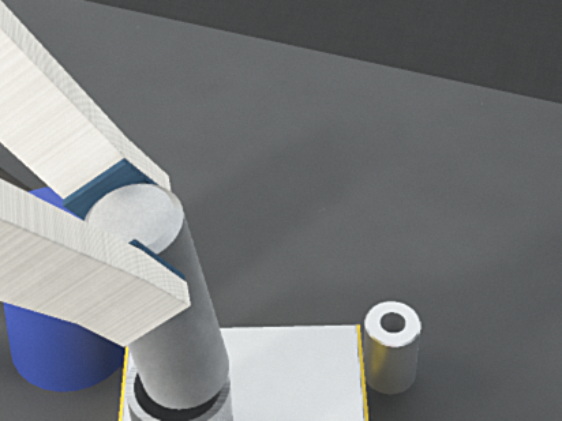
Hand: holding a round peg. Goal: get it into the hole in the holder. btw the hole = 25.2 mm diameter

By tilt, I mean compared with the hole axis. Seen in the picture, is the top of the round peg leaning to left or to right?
left

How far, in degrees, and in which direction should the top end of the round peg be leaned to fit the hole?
8° to the right

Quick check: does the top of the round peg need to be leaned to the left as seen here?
No.

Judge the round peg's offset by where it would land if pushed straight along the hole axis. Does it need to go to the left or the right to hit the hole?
left

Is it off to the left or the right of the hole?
right

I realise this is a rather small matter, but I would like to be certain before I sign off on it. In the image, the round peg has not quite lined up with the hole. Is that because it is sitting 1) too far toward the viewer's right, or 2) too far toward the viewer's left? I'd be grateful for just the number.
1
